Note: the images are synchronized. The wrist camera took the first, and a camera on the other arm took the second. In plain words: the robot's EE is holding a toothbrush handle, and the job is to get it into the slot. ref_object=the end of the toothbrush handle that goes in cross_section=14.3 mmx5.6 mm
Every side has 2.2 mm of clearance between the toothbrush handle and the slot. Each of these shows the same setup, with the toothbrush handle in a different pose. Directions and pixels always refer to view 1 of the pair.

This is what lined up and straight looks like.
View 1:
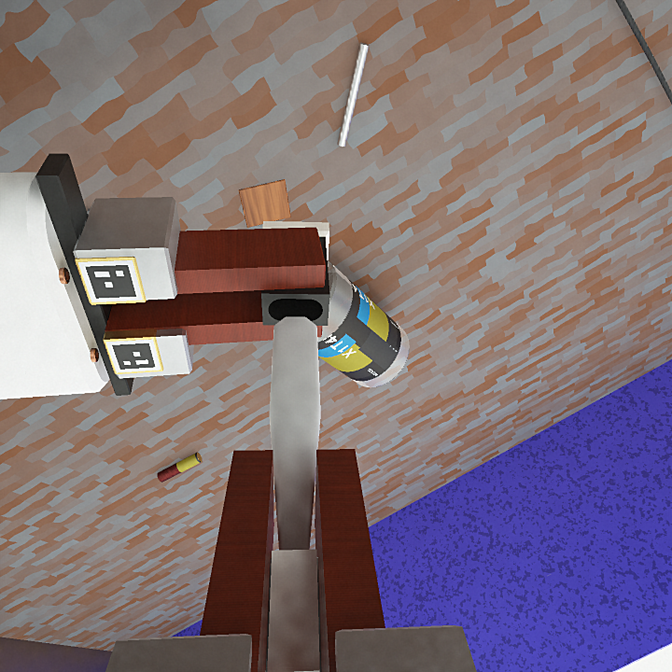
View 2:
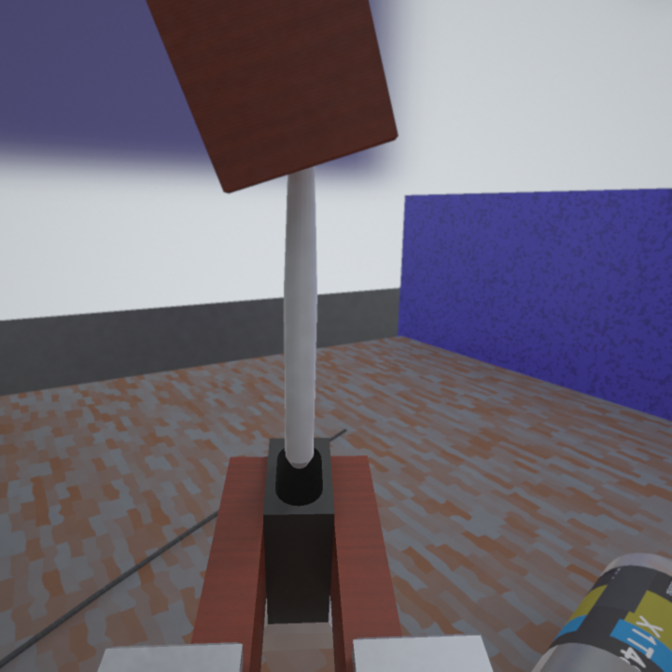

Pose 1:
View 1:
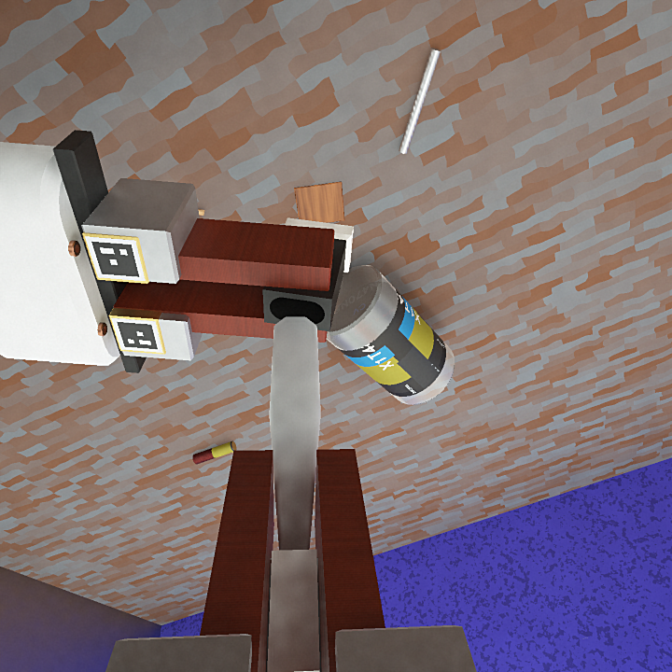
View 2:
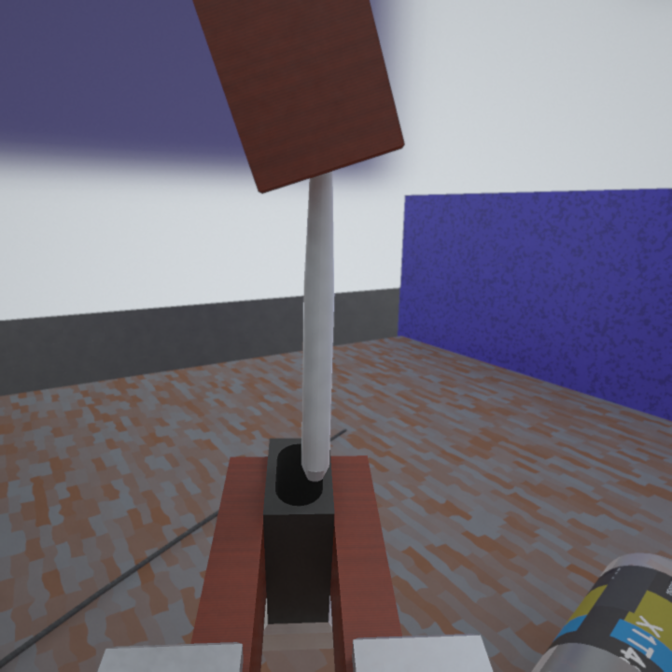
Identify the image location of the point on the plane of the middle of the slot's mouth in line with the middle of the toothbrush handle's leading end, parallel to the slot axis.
(296, 318)
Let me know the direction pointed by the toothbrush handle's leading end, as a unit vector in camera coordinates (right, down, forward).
[-0.05, -0.68, 0.73]

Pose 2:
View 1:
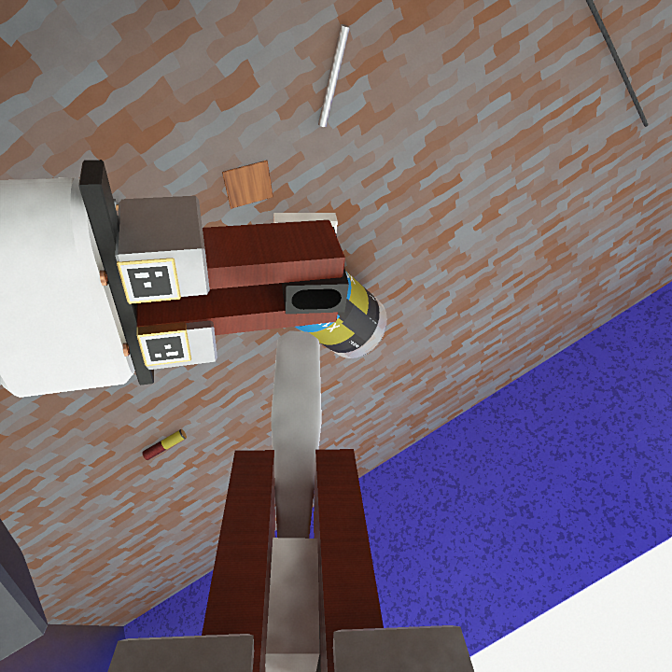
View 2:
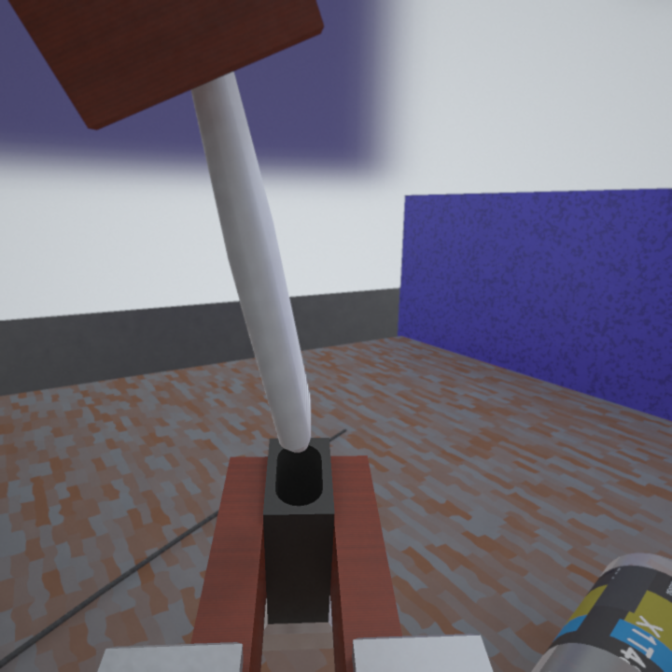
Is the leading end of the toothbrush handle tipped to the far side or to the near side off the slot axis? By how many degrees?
11 degrees to the far side
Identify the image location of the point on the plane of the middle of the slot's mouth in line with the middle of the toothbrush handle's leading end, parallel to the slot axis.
(293, 300)
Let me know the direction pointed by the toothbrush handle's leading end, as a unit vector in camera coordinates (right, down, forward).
[-0.04, -0.60, 0.80]

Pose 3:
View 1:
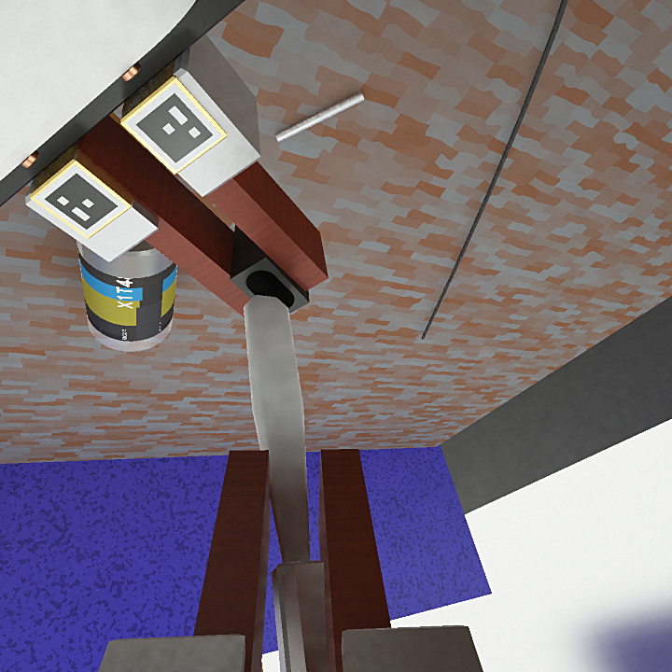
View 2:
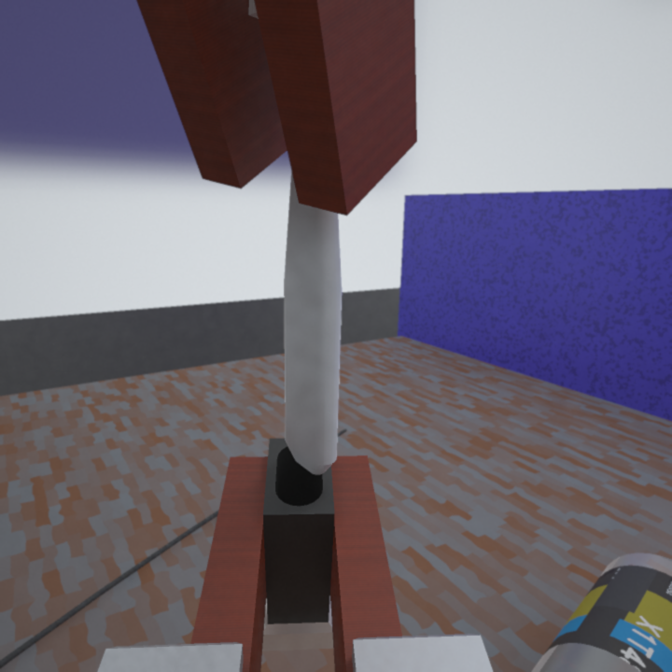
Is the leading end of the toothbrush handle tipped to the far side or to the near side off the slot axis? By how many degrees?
7 degrees to the near side
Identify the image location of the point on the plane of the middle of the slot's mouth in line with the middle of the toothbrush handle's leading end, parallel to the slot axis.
(265, 295)
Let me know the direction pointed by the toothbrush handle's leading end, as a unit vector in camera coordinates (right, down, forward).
[-0.17, -0.79, 0.59]
